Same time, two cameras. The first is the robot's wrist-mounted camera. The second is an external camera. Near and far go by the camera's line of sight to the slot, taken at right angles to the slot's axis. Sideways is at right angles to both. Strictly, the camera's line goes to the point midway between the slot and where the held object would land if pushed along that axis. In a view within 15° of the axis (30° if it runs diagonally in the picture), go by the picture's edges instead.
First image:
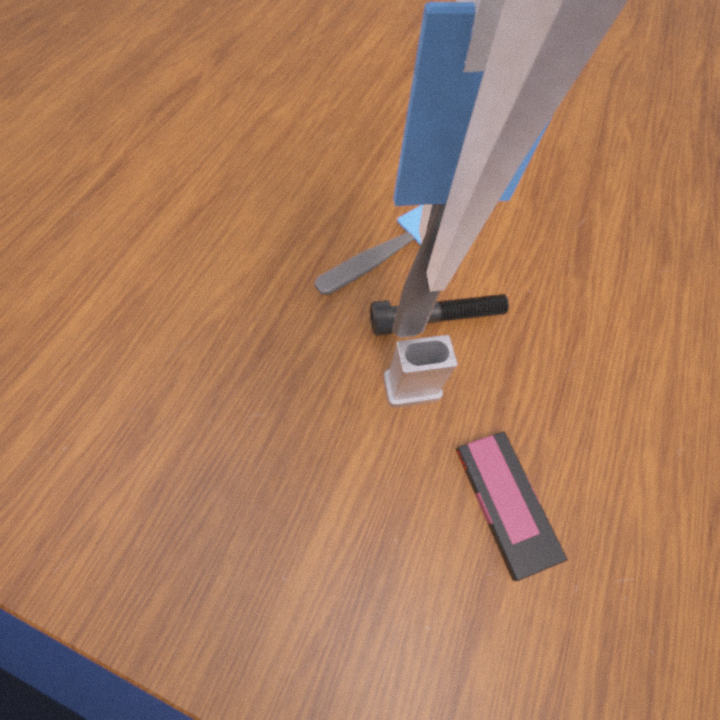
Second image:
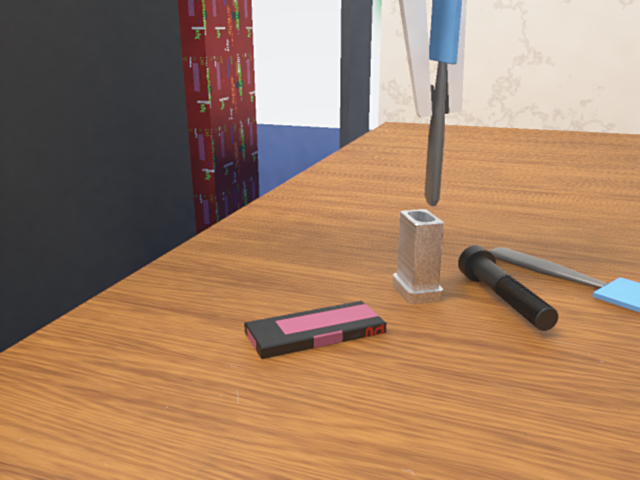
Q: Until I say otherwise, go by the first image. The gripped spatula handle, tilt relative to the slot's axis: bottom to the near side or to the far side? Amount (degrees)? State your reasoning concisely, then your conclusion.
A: If it were straight, the gripped spatula handle would be seen about 30° from end-on
It's seen about 30° from end-on
Its upper end leans 30 - 30 = 0°
=> 0°
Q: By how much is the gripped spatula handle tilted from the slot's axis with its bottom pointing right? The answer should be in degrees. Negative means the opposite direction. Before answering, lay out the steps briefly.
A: Bottom at [406, 333]
30 mm back along its center line: [420, 292]
If it were straight, that would be at [419, 292]
The difference has a component of 1.2 px right
At about 2.85 px/mm, that's 1.2 / 2.85 = 0.4 mm
Its upper end leans asin(0.4 / 30) = 1° that way, so its bottom points left
=> -1
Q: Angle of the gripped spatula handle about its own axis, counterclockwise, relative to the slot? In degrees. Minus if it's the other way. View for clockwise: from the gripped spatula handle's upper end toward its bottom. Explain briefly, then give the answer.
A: Across its bottom, its midline runs from [397, 334] to [416, 333]
Matched to the slot, that would run from [397, 334] to [416, 332]
So it's rolled about 2° clockwise
=> -2
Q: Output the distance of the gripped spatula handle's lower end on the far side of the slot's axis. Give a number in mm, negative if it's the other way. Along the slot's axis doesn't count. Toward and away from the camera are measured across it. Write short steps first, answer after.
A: The first image: bottom at [406, 333], slot at [427, 352]
The second image: bottom at [431, 204], slot at [421, 216]
Let g be the gap along the axis, d the offset away from the first image's camera, and s the offset to the right in the first image
s ≈ -10.8 mm
In the first image it looks 4.0 mm out along the axis: 0.48 g + 0.88 d + 0.06 s = 4.0
In the second image it looks 6.6 mm out along the axis: 0.96 g - 0.04 d - 0.29 s = 6.6
Solving: g = 3.7 mm, d = 3.2 mm
=> 3.2
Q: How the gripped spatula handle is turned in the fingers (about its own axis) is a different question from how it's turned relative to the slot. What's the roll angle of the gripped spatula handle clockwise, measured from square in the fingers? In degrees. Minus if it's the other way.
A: 0
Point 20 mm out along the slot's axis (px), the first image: [437, 329]
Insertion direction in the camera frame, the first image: [-0.04, 0.40, 0.92]
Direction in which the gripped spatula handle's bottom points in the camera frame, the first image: [-0.05, 0.40, 0.91]
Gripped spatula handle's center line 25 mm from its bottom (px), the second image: [434, 156]
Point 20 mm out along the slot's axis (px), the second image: [423, 177]
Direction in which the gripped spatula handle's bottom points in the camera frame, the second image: [0.00, 0.93, 0.37]
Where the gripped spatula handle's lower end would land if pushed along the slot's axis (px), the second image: [430, 211]
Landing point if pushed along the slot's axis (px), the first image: [405, 337]
